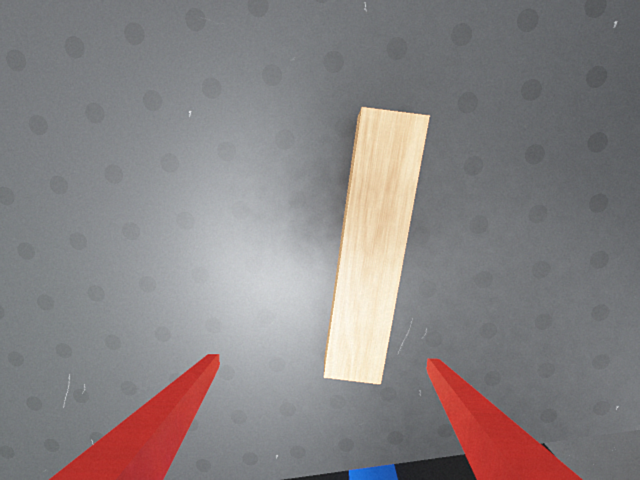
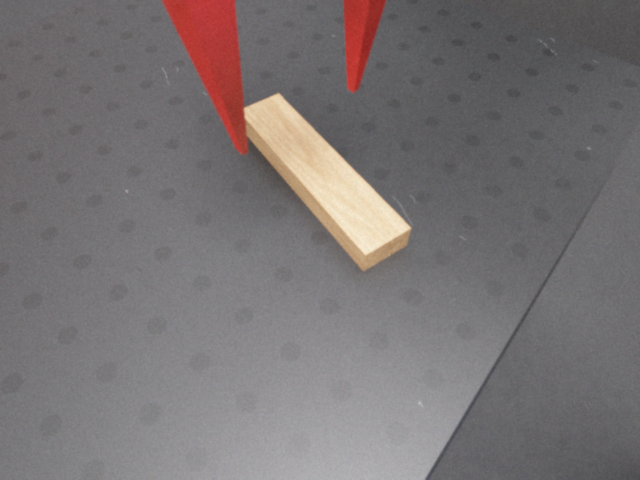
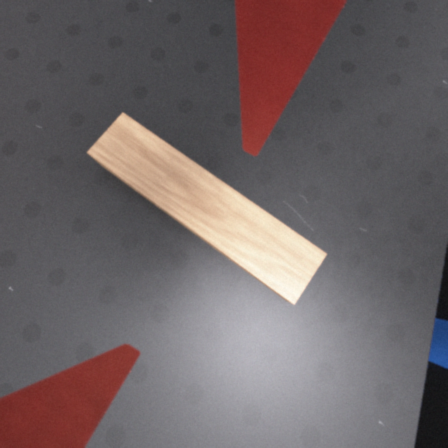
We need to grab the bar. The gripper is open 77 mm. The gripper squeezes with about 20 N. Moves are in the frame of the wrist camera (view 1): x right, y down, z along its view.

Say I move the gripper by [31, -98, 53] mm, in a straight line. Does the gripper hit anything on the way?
No

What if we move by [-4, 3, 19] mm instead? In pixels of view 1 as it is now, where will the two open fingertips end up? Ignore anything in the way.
[225, 347] and [401, 351]

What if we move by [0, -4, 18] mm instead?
[234, 332] and [411, 336]
